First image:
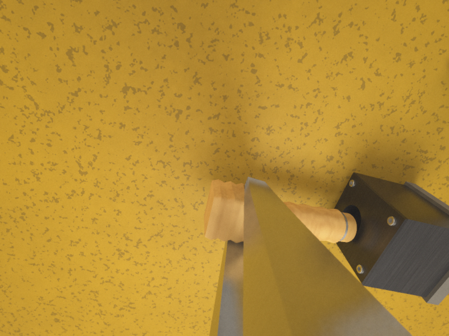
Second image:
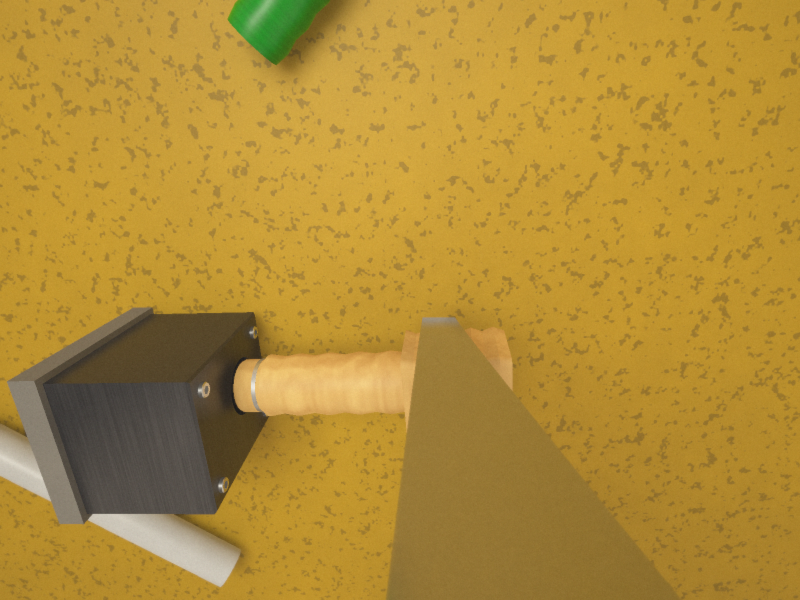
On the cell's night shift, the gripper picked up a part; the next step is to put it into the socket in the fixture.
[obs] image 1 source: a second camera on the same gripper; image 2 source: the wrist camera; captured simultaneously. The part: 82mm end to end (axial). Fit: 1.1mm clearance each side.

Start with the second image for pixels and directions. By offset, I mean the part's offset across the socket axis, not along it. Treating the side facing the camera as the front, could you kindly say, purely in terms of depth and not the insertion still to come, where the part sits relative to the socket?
In front of it
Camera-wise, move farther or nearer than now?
Farther
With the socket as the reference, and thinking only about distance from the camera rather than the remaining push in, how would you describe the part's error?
Closer to the camera than the target
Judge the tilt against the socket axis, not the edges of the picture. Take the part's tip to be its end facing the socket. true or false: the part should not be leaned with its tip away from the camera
true
